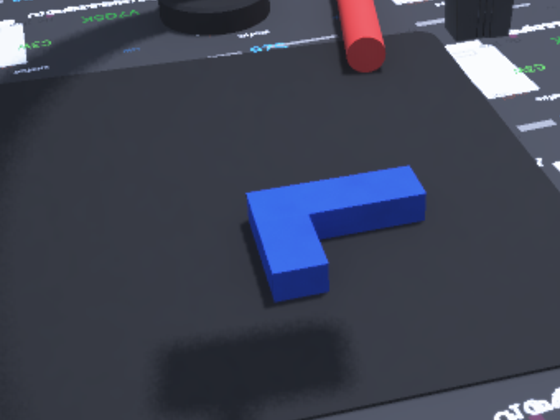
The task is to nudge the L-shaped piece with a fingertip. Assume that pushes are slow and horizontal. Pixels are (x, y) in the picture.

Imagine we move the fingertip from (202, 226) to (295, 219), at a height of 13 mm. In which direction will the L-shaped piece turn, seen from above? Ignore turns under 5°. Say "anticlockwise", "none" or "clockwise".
none

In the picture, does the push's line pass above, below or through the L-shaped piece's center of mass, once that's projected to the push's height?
Through it
